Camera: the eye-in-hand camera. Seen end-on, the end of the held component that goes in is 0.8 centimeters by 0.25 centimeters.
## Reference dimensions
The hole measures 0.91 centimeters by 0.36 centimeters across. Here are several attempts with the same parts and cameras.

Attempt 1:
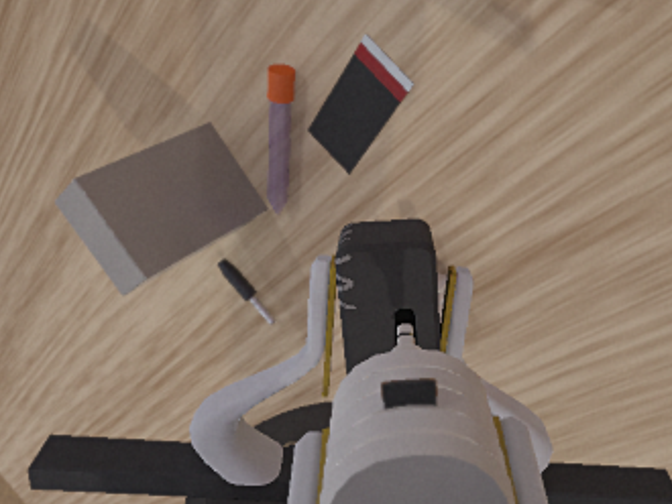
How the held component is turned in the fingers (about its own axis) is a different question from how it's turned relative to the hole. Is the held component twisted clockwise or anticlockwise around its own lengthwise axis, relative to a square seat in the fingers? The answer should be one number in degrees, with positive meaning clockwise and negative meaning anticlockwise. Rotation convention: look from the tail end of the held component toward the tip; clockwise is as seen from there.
0.0
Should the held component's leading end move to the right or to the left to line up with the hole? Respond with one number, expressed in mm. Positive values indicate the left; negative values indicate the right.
0.0
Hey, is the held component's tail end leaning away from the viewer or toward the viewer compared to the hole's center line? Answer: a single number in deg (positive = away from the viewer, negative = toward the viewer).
0.0
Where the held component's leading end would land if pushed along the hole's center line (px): (404, 324)
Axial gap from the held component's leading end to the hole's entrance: 7.5 mm

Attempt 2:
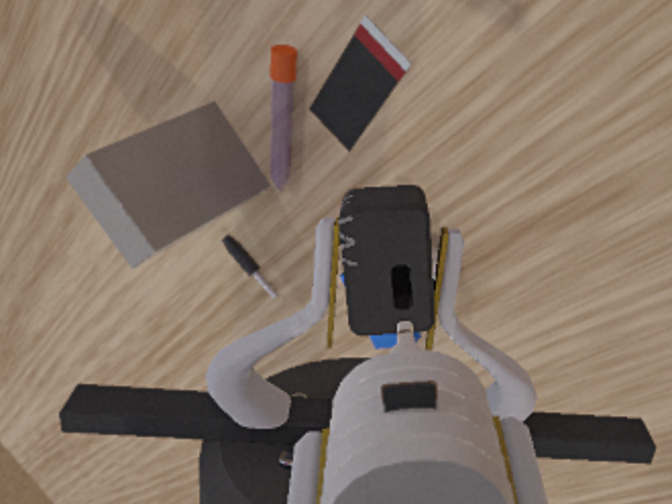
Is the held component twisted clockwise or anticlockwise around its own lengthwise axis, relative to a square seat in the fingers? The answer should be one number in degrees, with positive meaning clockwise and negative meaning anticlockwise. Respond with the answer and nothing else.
0.0
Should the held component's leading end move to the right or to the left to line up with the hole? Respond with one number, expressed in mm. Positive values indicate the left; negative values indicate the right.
0.0
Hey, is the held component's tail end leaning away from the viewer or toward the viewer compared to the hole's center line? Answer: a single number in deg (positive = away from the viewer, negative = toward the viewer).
0.0
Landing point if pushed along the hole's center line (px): (402, 287)
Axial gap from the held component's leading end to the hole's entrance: 23.2 mm
